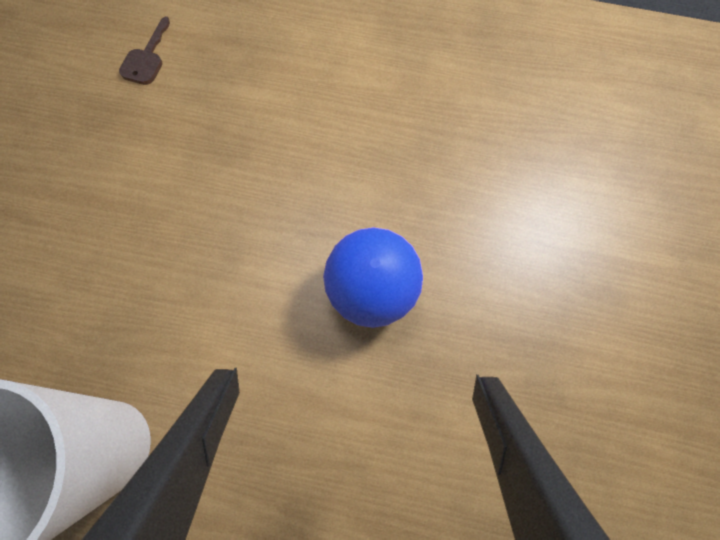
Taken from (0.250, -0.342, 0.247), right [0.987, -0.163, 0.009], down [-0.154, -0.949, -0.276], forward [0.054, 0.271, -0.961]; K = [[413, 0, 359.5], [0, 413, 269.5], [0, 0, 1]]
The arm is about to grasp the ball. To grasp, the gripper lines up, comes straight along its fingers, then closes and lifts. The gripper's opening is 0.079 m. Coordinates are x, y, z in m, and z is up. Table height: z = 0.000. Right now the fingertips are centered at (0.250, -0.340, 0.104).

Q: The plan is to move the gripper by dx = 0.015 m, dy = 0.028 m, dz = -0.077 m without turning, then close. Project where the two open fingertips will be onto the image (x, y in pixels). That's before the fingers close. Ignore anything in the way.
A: (302, 325) and (449, 329)

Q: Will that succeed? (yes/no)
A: no

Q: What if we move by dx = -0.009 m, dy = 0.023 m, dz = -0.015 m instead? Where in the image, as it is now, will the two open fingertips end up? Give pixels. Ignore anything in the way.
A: (221, 323) and (427, 329)

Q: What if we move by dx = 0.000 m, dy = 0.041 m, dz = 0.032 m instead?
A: (196, 233) and (471, 241)

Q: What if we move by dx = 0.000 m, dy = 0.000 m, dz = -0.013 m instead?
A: (248, 380) and (464, 386)

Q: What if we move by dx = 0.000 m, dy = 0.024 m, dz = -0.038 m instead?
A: (257, 326) and (437, 331)
